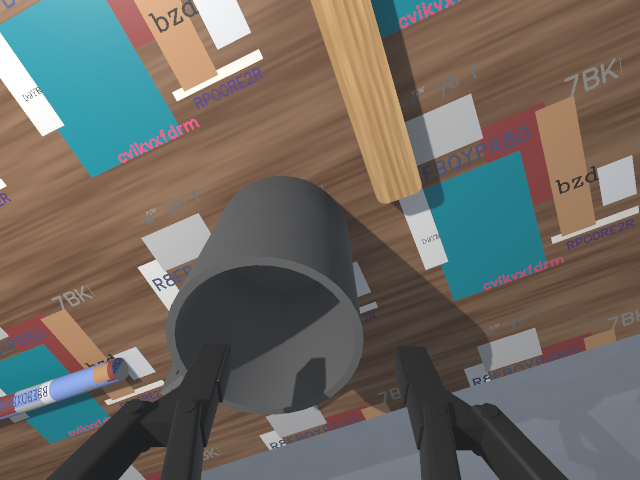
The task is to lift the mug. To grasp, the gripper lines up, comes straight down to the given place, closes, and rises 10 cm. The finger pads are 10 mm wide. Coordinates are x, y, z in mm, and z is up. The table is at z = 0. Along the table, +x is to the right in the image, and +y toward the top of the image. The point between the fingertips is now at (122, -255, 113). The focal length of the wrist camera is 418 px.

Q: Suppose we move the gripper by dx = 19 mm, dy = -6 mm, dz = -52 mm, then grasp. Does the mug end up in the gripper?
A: Yes.
